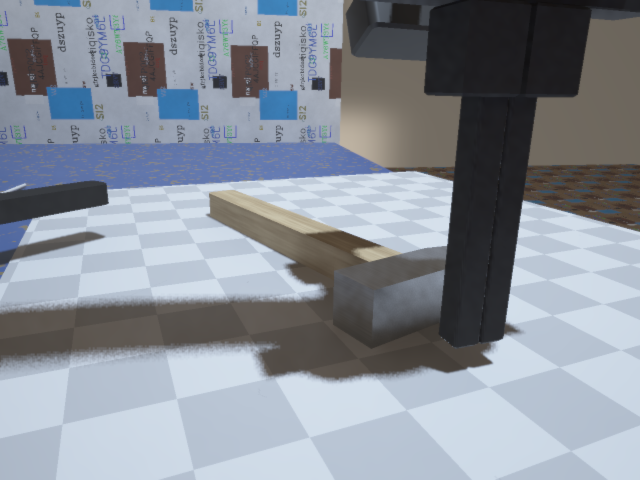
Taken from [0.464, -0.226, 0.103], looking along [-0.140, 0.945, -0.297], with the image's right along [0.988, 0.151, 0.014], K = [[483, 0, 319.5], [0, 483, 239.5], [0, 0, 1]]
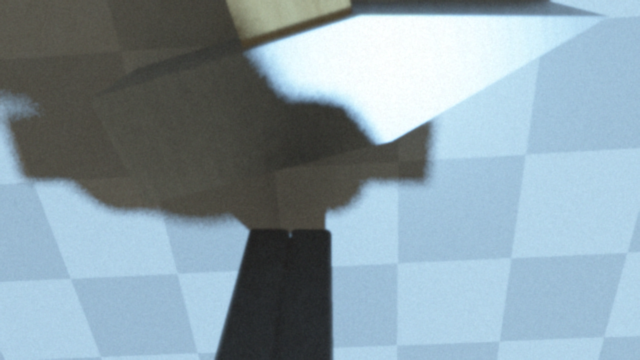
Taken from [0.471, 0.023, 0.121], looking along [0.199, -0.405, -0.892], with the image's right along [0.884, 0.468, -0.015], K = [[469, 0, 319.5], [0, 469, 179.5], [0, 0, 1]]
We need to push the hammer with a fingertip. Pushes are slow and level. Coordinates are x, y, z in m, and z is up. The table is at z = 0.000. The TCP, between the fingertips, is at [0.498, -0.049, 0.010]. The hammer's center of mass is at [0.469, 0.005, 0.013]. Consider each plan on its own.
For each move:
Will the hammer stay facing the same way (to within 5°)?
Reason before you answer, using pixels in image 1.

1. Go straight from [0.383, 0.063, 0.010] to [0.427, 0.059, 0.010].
Center of mass: [397, 278]
Path: [261, 239] to [328, 245]
Looking along the push, its line passes 0.051 m left of the center of mass.
Pushing on the left turns it clockwise.
Answer: No

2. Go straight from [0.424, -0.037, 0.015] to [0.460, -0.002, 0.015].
Center of mass: [397, 278]
Path: [292, 302] to [378, 278]
Looking along the push, its line passes 0.002 m left of the center of mass.
That leaves almost no lever to turn it.
Answer: Yes

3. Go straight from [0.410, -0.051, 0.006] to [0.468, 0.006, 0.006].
Center of mass: [397, 278]
Path: [253, 332] to [394, 289]
Looking along the push, its line passes 0.002 m left of the center of mass.
That leaves almost no lever to turn it.
Answer: Yes
